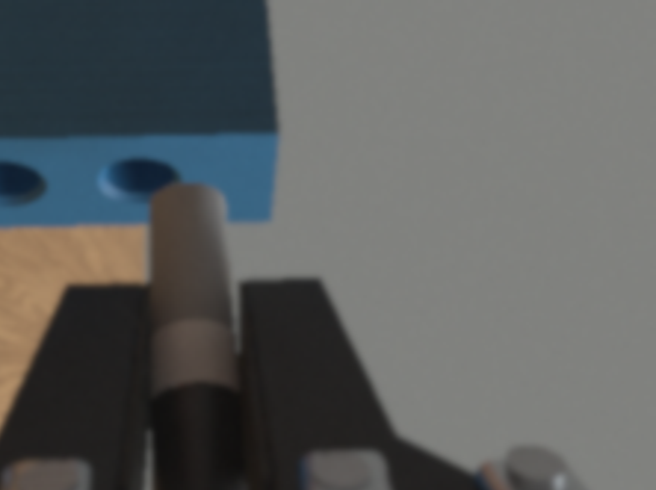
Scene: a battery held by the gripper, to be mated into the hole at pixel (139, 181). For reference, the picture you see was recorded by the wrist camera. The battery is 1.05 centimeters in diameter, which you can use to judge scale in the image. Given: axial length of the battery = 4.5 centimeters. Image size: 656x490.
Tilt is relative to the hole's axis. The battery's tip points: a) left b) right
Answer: a

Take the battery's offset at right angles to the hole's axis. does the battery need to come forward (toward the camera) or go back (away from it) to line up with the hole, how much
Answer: back, 14.5 mm

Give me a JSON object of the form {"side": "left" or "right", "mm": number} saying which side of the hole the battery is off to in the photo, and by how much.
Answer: {"side": "right", "mm": 6.9}

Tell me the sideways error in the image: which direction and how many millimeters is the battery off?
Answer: Right, 6.9 mm

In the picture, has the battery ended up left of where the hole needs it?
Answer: No

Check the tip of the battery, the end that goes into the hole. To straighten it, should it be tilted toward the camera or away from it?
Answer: Toward the camera

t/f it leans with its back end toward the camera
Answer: true

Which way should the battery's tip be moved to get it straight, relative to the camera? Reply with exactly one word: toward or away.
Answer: toward
